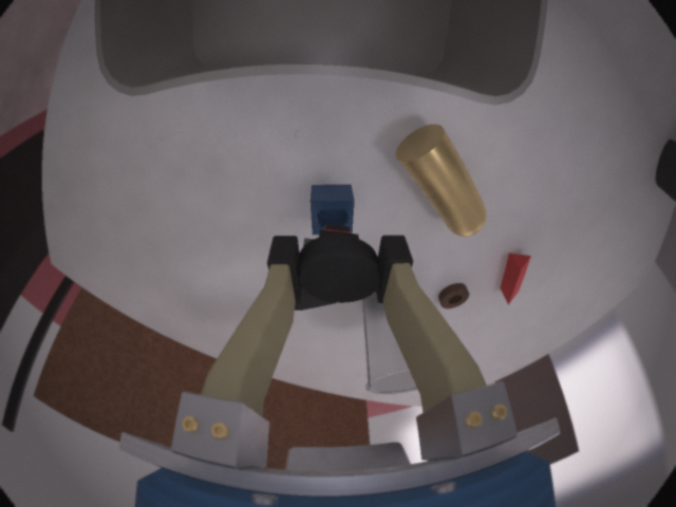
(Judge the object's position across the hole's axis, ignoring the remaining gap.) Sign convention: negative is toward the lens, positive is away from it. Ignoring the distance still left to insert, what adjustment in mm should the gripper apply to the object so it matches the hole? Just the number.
-3
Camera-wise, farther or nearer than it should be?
Farther
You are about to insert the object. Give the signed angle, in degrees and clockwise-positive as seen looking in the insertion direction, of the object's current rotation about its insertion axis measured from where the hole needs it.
+9°
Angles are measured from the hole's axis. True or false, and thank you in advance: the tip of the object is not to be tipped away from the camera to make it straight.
True
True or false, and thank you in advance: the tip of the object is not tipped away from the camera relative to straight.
False
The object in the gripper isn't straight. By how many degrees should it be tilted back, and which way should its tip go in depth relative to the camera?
8°, tip toward the camera
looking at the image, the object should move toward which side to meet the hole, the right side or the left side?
the left side
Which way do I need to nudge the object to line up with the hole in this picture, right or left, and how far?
Left, 2 mm
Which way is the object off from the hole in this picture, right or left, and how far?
Right, 2 mm
